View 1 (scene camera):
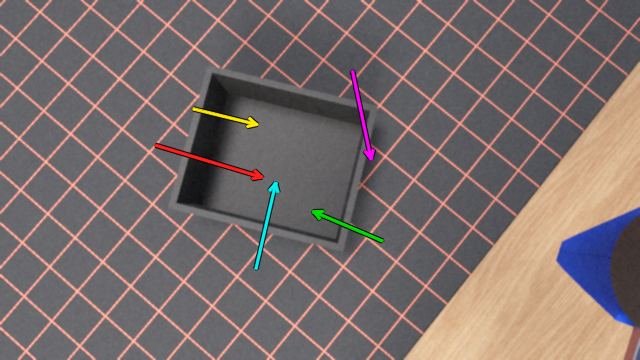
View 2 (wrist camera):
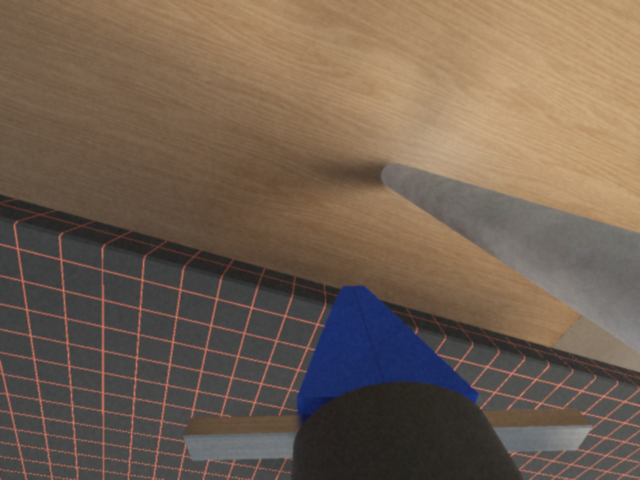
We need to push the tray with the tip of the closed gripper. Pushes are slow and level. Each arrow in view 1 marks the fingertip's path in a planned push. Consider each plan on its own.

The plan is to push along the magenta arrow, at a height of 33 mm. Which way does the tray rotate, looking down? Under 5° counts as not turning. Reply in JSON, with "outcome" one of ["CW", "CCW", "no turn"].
{"outcome": "CW"}

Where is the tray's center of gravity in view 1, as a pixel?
[278, 162]

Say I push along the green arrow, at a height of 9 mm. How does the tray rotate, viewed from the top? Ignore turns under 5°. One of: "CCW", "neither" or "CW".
CW
